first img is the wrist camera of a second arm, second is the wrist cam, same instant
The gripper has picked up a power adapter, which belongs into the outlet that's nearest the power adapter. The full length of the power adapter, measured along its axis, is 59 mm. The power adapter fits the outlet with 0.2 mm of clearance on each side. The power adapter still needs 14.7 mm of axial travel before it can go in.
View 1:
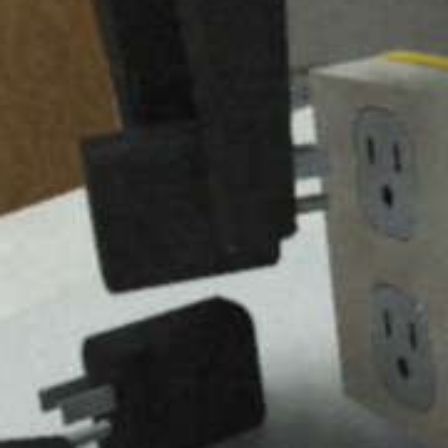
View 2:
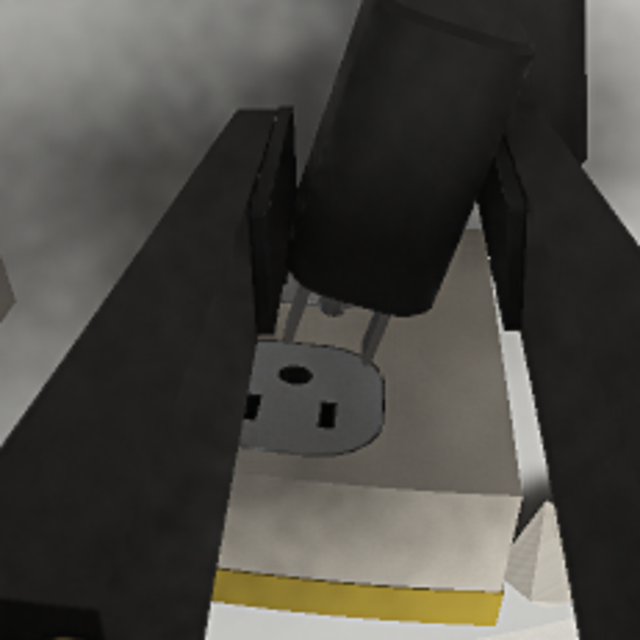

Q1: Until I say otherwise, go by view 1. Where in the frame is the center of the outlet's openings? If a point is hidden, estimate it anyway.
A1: (385, 173)

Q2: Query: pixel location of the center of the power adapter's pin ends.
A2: (324, 178)

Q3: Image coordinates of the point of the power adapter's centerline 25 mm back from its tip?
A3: (228, 194)

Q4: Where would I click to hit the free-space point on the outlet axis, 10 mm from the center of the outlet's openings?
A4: (351, 181)

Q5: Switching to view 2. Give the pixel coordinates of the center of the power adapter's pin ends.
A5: (328, 328)

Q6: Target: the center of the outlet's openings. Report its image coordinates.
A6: (292, 393)

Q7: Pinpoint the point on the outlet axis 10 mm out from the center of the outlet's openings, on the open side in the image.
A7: (295, 345)

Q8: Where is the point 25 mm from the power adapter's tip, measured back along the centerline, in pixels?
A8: (378, 197)

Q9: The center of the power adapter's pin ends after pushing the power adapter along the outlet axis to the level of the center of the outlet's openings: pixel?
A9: (321, 400)

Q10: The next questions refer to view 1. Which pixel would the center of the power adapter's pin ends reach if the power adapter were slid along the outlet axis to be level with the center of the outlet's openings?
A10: (374, 166)

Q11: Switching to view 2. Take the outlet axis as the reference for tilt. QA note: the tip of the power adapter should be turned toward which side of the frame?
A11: Right

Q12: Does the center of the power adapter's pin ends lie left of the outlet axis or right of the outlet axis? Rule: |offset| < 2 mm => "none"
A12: Right

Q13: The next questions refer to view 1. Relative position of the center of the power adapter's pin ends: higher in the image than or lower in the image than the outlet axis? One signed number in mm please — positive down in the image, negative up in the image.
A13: -2.3

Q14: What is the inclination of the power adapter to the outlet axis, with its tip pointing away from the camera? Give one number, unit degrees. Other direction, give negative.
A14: -13.1
